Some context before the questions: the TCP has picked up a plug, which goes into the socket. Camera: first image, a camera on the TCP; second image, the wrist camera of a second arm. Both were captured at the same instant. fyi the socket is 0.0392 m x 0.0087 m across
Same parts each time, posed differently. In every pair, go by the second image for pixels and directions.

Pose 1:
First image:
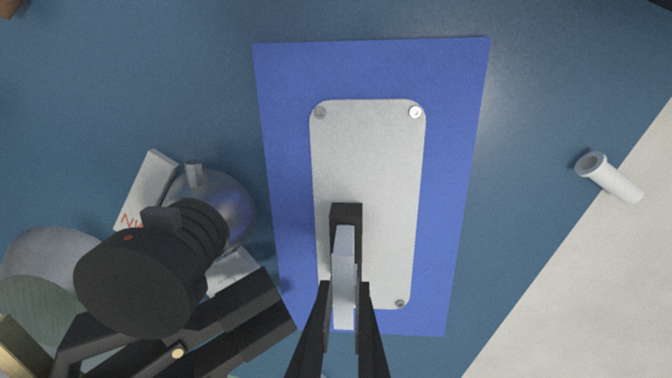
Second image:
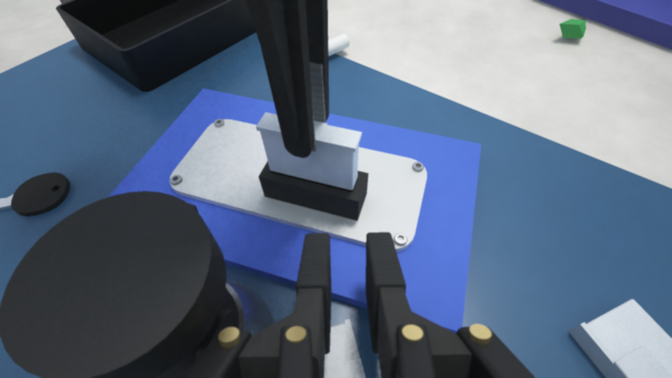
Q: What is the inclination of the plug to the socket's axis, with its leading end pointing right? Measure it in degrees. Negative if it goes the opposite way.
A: 0

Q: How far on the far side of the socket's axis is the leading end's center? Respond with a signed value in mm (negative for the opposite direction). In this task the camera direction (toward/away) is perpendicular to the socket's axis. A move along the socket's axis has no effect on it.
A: 0.0

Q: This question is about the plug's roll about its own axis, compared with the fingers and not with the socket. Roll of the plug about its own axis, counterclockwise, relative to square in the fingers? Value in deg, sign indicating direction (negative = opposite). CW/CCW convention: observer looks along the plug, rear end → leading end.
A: 0

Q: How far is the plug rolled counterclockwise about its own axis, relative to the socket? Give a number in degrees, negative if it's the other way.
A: 0

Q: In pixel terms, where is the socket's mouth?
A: (313, 174)

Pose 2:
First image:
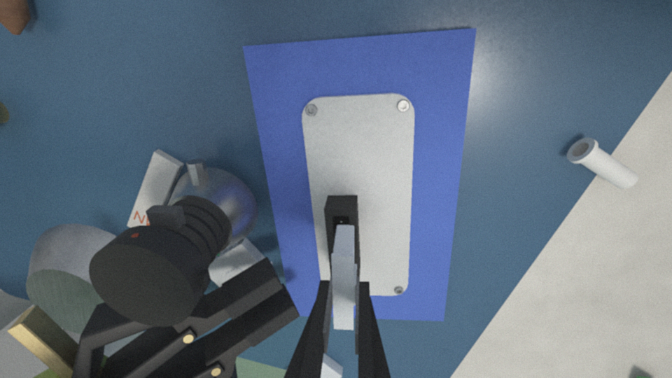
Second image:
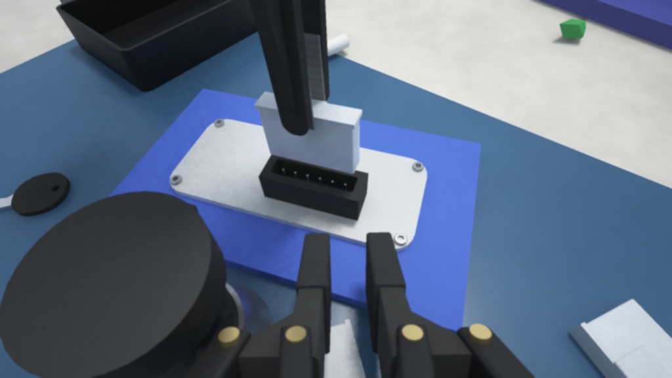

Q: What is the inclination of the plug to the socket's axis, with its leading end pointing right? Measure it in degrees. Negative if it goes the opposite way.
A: 1

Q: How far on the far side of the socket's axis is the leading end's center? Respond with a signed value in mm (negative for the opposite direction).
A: 2.2

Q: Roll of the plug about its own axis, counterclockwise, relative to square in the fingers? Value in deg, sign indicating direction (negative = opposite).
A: 0

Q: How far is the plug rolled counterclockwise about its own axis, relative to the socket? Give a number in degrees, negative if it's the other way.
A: -2

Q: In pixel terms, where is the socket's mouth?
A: (313, 174)
